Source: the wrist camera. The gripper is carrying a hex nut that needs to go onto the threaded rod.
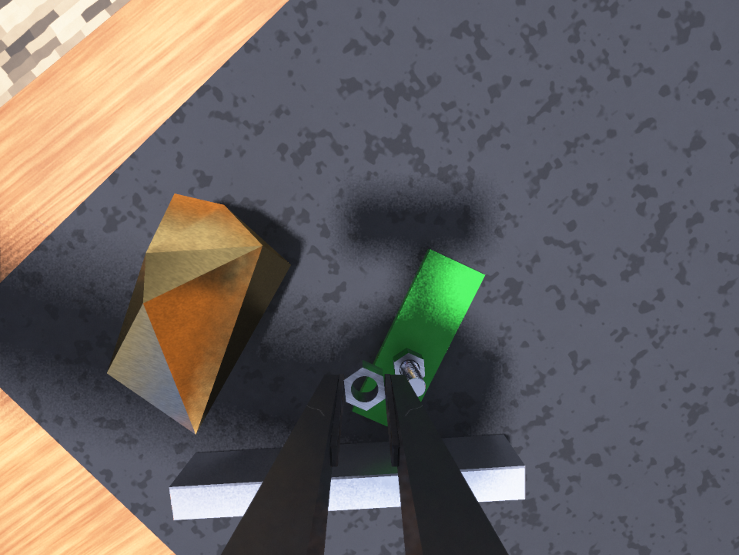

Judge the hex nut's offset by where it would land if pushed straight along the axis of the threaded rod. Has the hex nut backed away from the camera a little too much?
No
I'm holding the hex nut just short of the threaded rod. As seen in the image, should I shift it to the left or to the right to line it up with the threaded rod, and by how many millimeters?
To the right, 18 mm
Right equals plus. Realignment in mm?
18 mm
